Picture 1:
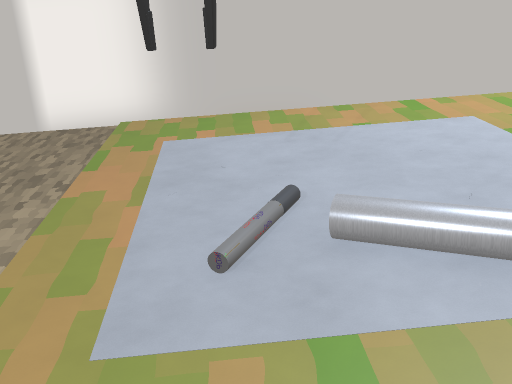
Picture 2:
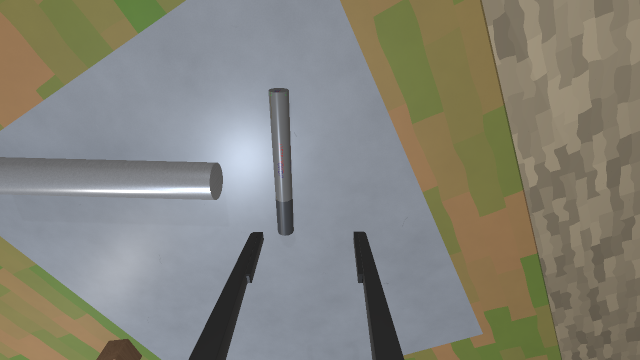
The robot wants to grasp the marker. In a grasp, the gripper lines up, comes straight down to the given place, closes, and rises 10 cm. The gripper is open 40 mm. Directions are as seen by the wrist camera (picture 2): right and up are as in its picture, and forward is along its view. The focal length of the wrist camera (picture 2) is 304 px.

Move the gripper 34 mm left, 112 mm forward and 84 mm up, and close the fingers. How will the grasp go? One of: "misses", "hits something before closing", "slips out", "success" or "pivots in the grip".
success

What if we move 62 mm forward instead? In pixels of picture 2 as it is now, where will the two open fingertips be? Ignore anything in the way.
(281, 217) and (342, 216)

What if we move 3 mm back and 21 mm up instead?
(262, 188) and (354, 187)
